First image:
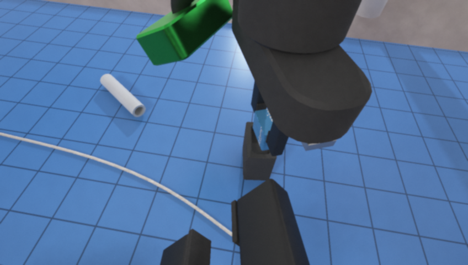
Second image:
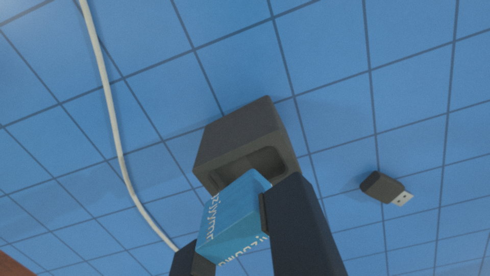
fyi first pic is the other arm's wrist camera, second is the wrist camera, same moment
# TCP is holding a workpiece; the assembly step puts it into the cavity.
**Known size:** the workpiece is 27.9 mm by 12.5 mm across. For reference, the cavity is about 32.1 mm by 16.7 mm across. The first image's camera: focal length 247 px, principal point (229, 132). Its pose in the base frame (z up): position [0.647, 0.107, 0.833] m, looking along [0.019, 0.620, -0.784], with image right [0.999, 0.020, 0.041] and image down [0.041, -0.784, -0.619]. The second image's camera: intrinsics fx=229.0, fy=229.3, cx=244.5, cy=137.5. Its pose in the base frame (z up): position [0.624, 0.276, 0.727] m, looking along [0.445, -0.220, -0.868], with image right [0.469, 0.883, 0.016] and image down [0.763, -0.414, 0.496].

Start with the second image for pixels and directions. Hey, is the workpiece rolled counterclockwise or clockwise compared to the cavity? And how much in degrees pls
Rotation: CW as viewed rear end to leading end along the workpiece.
Counterclockwise, 15°
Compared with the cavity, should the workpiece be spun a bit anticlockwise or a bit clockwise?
clockwise
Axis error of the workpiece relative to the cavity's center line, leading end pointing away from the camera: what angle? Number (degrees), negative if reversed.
2
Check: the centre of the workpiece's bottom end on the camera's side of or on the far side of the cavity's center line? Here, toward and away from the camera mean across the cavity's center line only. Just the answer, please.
Far side
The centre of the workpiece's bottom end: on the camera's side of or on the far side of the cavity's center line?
Far side
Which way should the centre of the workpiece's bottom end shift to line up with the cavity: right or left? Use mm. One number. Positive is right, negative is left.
4.4
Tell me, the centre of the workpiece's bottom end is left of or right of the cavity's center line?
Left
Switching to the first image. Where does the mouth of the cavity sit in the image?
(260, 139)
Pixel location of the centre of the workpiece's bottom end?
(263, 137)
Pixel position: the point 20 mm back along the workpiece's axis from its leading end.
(266, 122)
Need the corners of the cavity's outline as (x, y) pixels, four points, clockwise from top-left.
(251, 125), (268, 126), (270, 153), (252, 152)
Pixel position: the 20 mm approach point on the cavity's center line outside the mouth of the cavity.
(263, 125)
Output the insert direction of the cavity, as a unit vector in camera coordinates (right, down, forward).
[-0.04, 0.62, 0.78]
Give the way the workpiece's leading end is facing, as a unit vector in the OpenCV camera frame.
[-0.01, 0.62, 0.78]
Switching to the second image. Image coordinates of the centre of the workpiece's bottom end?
(237, 194)
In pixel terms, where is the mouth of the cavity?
(247, 173)
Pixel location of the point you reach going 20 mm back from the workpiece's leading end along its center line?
(235, 236)
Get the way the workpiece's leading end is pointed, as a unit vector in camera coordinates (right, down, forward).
[0.00, -0.47, 0.88]
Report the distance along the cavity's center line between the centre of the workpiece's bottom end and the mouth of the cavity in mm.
9.7 mm
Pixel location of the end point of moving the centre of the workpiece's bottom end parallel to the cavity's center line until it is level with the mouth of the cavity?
(237, 179)
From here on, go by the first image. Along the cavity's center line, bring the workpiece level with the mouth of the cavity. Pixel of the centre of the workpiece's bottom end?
(261, 143)
